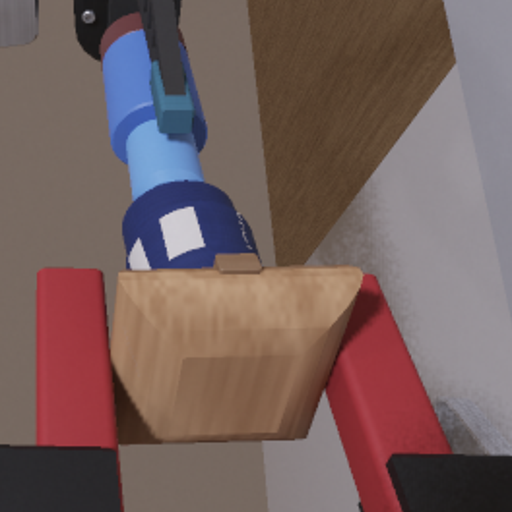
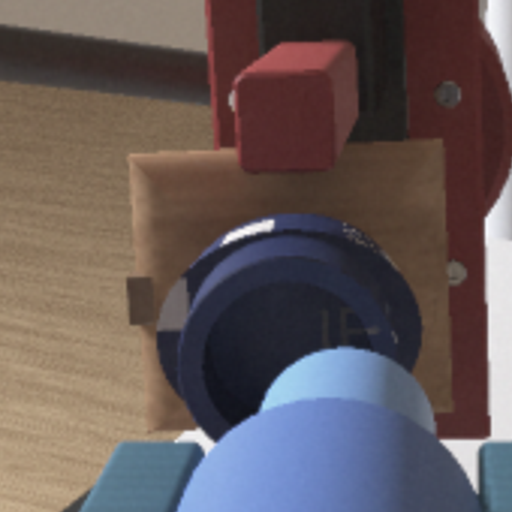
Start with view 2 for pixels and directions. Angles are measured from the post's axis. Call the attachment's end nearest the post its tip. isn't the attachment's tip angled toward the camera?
yes

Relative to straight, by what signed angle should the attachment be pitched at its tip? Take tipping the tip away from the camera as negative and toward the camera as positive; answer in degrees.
-5°

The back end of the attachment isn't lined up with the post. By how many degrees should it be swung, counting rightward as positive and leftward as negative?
+4°

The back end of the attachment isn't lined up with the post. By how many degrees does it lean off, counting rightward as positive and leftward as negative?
-4°

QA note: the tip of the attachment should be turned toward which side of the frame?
Left

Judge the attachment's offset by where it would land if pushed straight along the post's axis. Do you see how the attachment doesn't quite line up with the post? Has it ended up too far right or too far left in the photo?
It's ended up too far left.
